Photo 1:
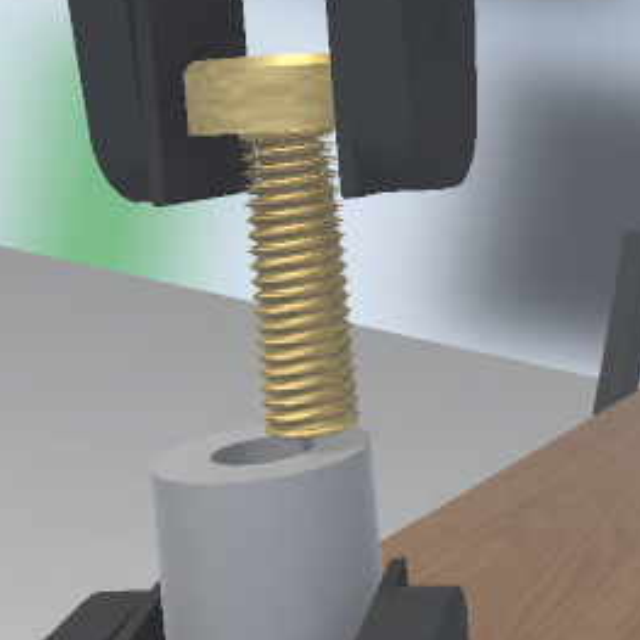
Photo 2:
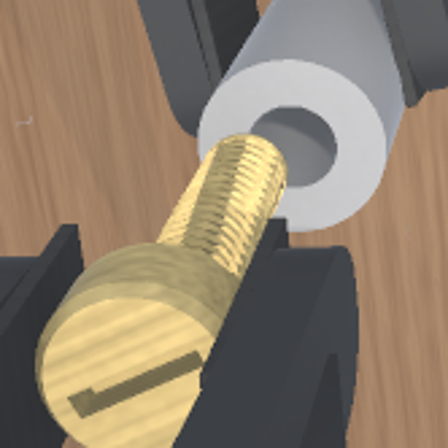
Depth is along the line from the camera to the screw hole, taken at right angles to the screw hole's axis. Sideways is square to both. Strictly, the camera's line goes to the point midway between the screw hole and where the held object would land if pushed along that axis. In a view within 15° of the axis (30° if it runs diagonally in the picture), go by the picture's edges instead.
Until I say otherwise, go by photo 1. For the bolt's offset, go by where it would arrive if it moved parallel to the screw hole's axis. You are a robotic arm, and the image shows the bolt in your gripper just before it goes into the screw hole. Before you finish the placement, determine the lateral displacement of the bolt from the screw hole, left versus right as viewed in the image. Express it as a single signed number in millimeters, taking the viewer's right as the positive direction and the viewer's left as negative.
+3 mm
